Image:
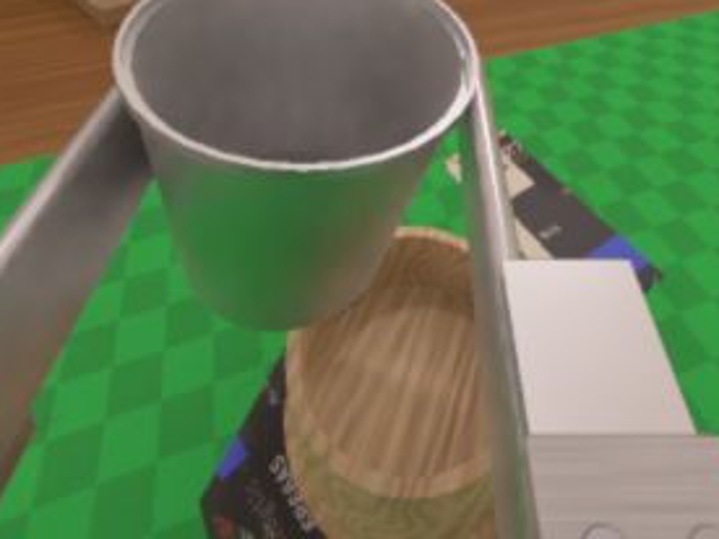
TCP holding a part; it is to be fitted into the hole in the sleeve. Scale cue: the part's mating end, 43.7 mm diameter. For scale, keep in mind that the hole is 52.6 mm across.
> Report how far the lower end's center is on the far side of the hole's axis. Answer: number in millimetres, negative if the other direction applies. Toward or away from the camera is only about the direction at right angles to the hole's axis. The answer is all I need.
+6.1
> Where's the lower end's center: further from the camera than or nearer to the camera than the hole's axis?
Further
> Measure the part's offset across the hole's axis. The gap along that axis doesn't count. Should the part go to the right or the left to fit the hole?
It should go to the right.
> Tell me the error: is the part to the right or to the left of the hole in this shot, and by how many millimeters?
To the left, 26.6 millimeters
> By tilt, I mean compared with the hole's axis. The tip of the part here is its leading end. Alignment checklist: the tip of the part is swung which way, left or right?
left
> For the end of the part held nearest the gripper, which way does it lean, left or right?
right
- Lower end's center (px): [287, 226]
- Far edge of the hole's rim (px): [396, 236]
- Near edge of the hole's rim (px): [431, 476]
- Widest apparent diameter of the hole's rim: 242 px
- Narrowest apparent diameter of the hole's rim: 223 px
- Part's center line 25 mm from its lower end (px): [296, 138]
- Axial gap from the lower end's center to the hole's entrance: 32.9 mm
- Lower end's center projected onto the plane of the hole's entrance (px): [298, 326]
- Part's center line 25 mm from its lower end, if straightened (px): [277, 137]
